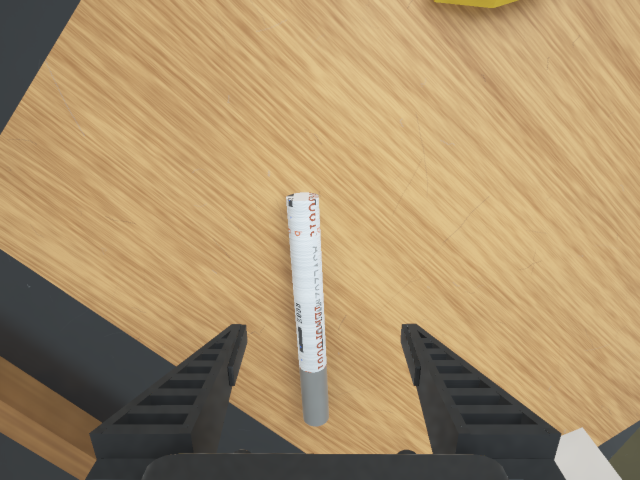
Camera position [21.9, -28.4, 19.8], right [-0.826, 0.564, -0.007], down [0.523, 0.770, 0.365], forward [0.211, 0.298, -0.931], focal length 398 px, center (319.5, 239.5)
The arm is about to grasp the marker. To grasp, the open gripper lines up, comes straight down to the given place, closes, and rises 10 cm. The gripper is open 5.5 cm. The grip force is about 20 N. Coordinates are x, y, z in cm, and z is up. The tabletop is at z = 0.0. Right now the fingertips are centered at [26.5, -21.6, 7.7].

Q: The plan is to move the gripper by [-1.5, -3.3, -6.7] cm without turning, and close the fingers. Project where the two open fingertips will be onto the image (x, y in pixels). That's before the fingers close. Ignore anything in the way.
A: [253, 190] and [367, 189]

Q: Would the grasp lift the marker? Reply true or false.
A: false

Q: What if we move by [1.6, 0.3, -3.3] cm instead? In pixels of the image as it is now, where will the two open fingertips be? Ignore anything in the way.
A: [235, 311] and [359, 310]

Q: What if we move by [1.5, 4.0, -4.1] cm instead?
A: [289, 355] and [401, 355]

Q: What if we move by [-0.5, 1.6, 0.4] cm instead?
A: [282, 363] and [435, 363]

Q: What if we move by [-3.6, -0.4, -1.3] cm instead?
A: [323, 258] and [473, 258]
